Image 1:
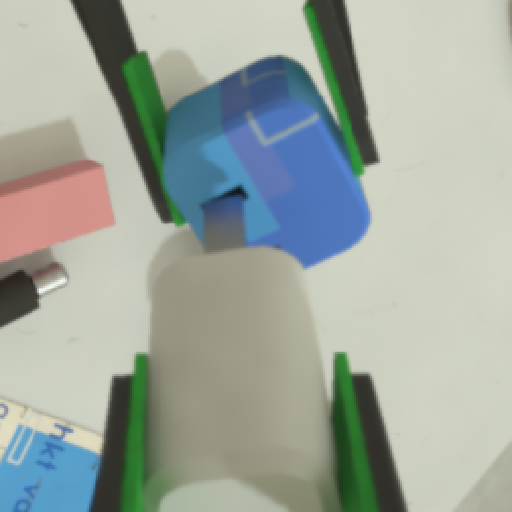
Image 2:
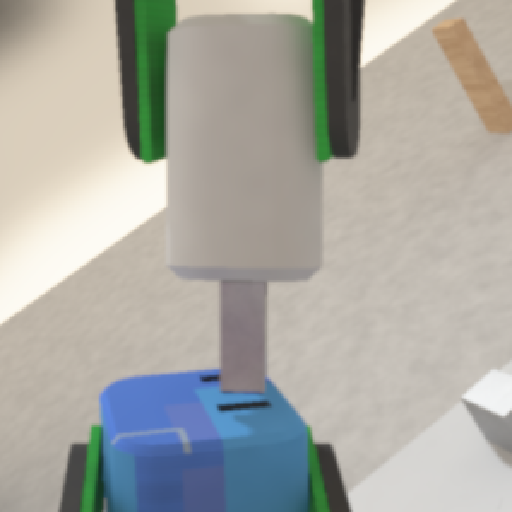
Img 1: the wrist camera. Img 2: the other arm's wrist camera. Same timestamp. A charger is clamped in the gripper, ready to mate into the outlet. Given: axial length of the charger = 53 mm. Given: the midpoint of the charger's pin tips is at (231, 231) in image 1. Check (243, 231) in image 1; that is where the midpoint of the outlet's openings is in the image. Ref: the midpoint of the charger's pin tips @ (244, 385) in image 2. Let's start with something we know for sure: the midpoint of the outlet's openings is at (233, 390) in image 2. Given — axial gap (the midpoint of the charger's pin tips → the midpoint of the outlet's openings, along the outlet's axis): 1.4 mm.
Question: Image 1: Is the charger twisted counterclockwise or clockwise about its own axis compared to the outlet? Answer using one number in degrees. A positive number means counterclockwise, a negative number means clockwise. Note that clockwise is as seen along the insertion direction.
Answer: -16

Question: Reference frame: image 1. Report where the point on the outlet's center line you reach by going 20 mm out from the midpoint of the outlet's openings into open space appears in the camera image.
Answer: (248, 304)

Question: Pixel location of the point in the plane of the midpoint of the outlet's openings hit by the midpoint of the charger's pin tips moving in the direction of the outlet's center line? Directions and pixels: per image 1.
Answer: (231, 226)

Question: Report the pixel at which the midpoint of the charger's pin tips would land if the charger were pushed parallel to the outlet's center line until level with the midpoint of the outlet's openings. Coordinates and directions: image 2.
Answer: (244, 394)

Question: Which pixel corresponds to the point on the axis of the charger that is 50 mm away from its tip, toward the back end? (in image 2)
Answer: (245, 50)

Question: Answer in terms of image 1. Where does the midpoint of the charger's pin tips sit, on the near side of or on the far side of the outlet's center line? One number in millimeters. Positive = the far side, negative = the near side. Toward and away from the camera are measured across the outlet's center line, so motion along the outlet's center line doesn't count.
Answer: -1.1

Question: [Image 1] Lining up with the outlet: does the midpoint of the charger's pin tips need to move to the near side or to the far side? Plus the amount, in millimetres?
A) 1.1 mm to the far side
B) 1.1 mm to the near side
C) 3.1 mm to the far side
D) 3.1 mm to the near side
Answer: A

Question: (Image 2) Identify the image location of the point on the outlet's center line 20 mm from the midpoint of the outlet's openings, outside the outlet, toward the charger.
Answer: (228, 259)

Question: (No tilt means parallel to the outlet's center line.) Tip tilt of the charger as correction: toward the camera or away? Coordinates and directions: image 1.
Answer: As correction, the tip should be tilted 10° away from the camera.

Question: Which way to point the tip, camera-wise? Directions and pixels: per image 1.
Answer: Away from the camera.

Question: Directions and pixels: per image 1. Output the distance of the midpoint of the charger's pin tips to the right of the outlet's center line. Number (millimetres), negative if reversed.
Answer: -1.8

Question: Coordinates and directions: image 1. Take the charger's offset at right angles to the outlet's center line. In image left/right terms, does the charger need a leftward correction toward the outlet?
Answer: No

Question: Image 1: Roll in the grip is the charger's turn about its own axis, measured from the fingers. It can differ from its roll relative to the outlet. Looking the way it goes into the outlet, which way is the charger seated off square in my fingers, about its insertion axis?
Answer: Counterclockwise

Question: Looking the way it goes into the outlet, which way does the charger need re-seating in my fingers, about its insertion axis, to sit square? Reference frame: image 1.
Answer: Clockwise

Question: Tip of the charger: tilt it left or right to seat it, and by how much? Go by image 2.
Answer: Right by 2°

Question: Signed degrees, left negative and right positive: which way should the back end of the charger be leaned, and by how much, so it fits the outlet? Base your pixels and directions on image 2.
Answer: -2°
